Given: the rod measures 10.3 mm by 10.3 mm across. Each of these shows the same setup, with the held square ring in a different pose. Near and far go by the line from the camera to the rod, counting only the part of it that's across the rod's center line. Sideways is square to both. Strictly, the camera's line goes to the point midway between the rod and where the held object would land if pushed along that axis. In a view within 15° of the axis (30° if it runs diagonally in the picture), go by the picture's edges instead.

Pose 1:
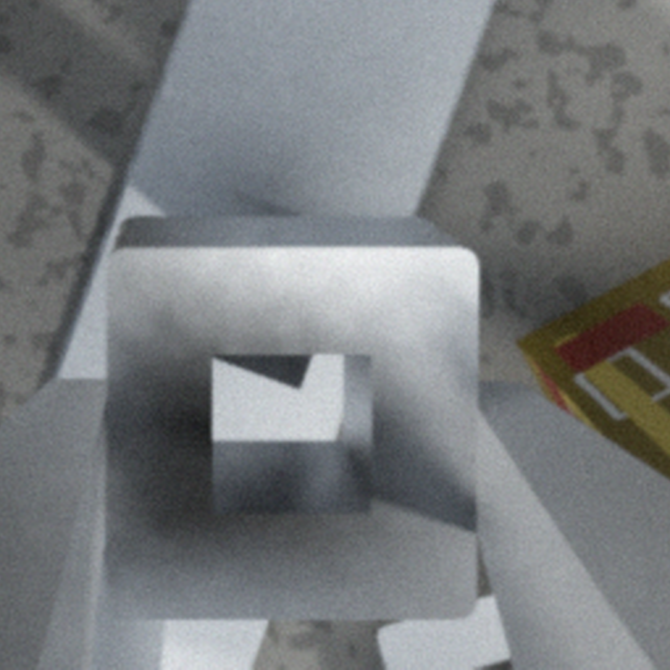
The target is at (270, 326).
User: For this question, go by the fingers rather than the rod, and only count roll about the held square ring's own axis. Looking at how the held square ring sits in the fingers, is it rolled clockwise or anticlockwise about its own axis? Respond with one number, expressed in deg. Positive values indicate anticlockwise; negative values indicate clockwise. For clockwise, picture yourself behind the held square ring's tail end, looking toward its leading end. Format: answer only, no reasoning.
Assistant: 0
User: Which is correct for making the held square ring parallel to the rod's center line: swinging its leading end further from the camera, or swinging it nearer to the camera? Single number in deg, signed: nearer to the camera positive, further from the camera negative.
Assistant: 0

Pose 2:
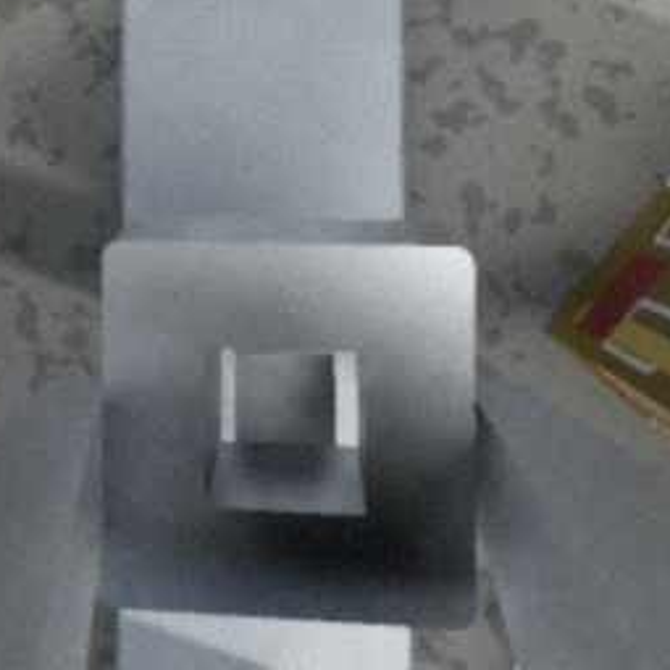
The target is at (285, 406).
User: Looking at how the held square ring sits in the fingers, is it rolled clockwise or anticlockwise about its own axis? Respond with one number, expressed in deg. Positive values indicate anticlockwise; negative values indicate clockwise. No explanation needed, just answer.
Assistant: 0
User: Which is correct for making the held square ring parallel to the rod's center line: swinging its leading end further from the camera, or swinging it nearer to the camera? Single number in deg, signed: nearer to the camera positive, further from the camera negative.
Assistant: -1

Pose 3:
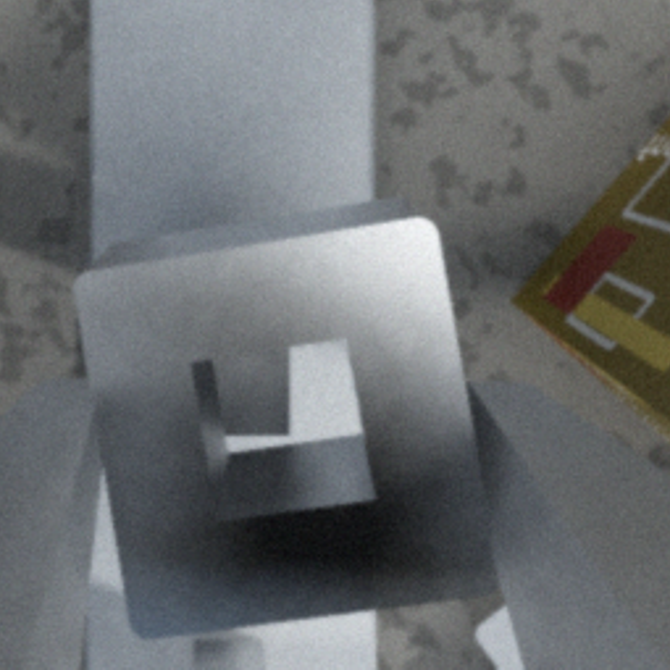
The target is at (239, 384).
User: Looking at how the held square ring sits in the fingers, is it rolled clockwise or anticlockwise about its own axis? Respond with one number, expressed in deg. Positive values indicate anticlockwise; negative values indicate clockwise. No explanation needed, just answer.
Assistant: +10
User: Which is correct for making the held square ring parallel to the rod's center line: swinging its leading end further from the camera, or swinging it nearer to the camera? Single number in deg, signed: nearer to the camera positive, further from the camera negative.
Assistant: +1

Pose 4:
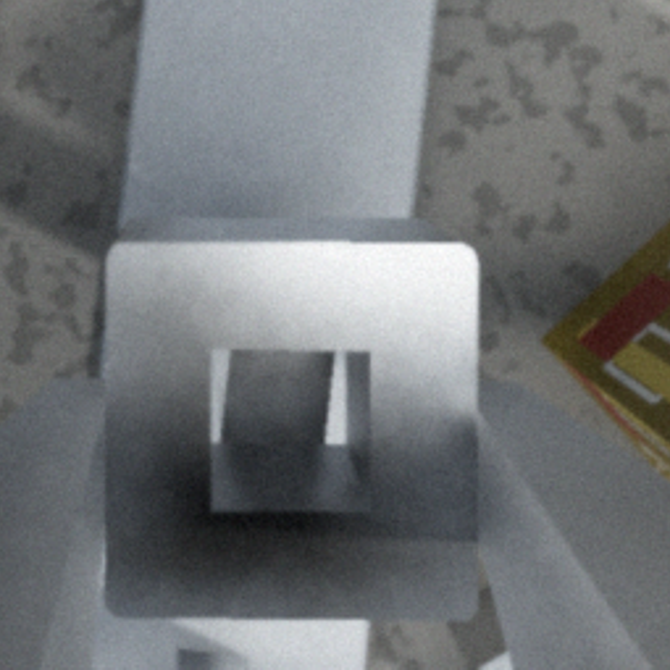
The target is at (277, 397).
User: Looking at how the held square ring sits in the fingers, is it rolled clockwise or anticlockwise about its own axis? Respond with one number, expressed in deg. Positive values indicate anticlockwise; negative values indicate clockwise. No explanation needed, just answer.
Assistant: 0
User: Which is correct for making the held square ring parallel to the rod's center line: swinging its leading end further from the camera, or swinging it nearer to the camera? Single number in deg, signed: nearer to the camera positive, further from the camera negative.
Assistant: 0

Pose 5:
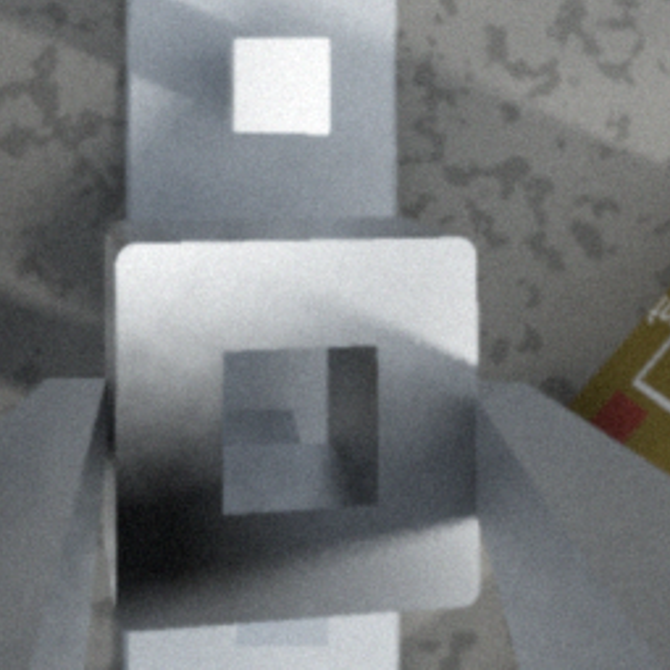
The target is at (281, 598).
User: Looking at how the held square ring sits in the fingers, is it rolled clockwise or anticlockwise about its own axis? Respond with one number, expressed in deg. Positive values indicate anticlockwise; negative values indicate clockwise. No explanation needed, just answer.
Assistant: 0

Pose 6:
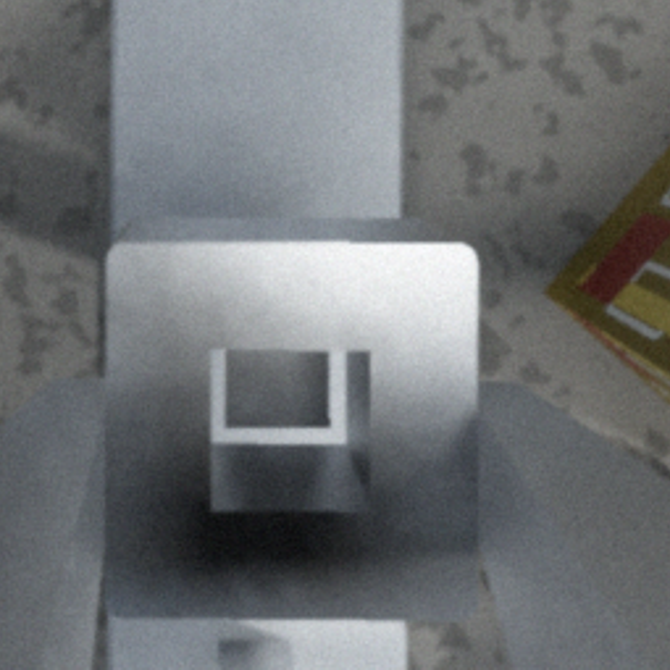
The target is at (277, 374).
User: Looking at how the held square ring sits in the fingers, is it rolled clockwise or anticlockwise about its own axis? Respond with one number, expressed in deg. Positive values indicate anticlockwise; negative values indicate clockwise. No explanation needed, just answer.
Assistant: 0
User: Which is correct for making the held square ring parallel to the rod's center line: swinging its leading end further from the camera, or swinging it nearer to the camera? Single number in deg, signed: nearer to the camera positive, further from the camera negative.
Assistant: 0

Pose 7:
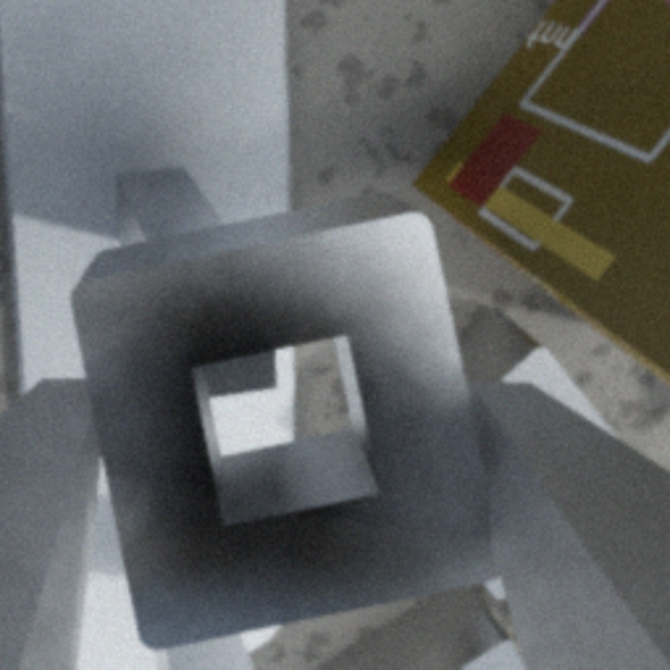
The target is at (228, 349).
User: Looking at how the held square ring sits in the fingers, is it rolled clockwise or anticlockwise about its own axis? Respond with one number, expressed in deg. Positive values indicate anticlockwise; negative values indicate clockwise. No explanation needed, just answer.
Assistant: +12
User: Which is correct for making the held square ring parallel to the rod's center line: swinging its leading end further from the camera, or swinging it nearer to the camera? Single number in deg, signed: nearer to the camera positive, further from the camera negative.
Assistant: +17

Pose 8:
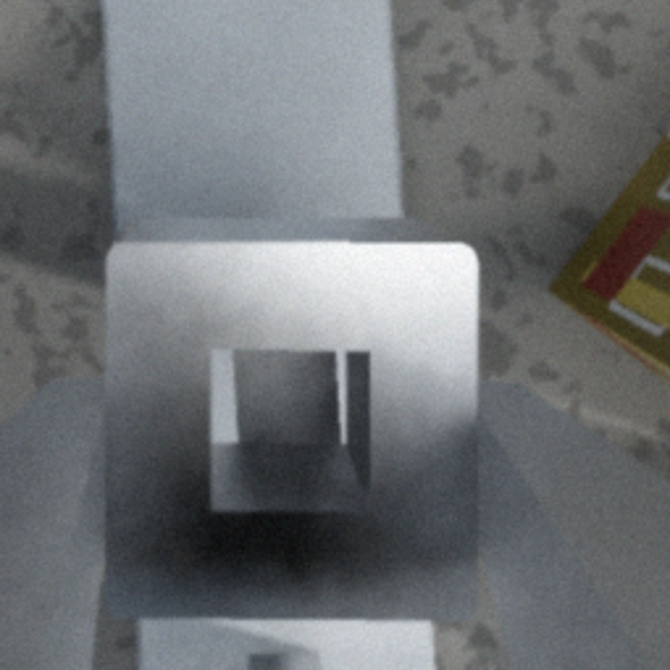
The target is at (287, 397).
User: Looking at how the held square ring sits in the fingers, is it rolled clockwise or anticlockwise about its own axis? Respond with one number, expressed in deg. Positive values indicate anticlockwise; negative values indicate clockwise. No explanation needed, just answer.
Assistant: 0
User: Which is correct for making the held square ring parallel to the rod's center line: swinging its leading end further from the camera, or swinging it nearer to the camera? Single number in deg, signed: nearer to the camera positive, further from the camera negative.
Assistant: 0
